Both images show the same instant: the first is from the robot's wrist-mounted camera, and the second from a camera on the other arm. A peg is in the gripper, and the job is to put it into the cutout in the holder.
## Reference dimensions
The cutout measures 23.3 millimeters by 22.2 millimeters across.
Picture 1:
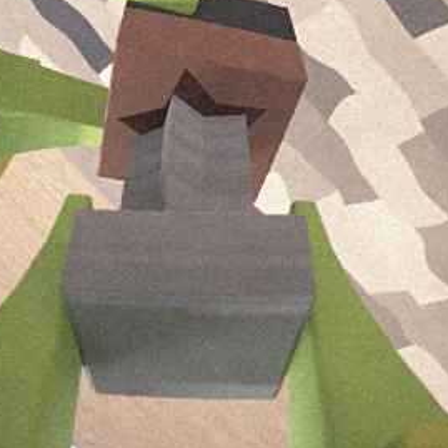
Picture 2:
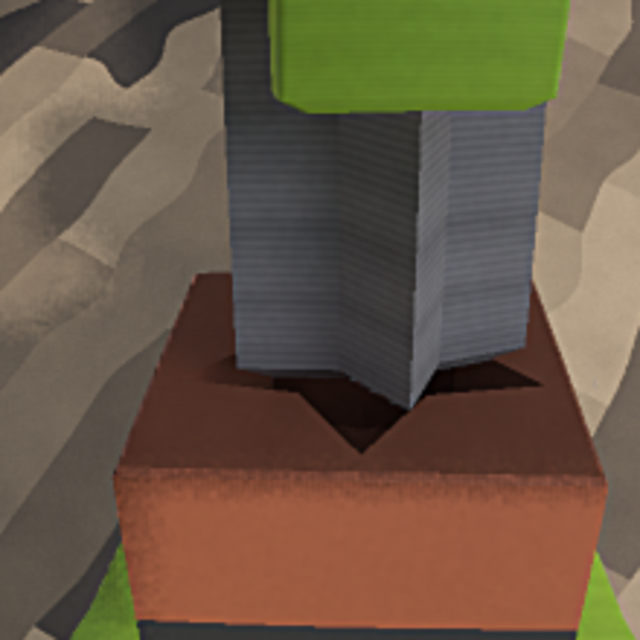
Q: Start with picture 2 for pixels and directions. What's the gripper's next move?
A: Turn the peg 11° clockwise, as seen from its rear end. Then push it straight in.
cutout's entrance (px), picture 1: x=193, y=132
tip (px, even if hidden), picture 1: x=192, y=137
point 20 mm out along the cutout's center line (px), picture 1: x=191, y=231
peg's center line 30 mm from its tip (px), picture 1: x=187, y=299
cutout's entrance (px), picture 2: x=362, y=353
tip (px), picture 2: x=375, y=352
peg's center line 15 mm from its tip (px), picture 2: x=379, y=130
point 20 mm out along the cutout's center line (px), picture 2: x=366, y=51
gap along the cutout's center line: 0.2 mm
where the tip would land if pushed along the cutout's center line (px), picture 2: x=375, y=354
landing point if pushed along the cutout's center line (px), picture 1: x=192, y=136

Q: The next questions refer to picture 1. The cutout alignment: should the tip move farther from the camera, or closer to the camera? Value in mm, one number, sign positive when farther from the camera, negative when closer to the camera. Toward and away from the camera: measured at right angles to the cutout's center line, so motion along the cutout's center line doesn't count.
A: -0.8

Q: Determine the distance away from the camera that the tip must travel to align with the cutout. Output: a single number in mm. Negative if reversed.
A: -0.8
